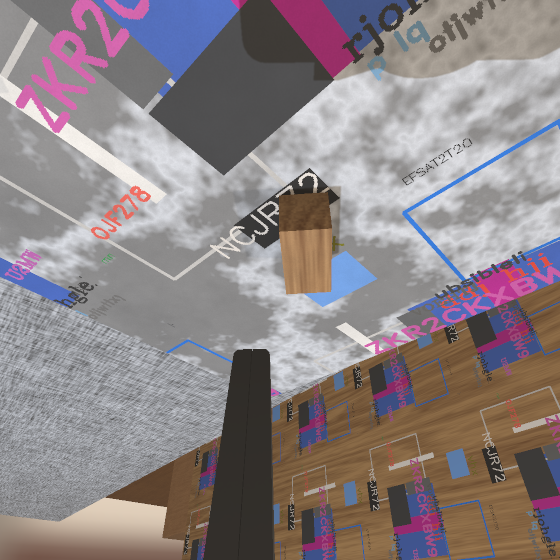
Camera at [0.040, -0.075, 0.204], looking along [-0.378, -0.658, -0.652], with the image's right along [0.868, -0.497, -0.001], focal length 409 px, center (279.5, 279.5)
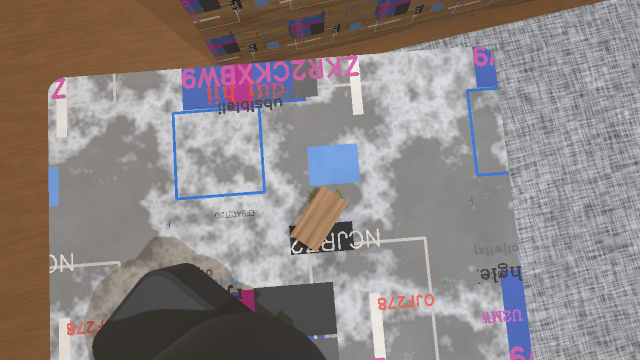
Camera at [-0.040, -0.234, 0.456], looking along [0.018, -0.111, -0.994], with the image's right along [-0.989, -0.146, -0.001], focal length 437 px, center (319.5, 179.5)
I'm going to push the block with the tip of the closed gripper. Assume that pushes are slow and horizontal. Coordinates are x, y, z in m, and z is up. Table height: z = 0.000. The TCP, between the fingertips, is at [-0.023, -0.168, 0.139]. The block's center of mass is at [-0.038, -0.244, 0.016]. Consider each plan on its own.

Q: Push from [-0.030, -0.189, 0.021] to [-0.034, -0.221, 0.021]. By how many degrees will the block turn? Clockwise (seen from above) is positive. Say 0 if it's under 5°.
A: 0

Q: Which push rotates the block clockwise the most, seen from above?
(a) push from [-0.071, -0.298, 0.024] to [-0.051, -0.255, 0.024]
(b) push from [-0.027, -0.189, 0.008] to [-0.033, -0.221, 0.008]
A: (a)

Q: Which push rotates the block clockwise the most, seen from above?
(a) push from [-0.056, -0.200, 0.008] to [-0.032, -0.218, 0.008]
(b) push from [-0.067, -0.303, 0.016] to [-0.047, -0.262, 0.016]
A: (a)

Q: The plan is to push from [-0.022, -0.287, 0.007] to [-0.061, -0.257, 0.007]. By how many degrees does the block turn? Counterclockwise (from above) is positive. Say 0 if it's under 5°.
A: -52

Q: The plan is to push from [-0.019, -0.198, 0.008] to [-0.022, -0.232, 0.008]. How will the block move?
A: It slides, and turns clockwise by about 10° (seen from above).

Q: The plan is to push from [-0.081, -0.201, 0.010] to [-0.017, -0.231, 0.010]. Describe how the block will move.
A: It slides, and turns clockwise by about 55° (seen from above).

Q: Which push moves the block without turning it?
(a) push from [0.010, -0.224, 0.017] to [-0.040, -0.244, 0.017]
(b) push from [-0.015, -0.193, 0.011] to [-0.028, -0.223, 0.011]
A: (b)
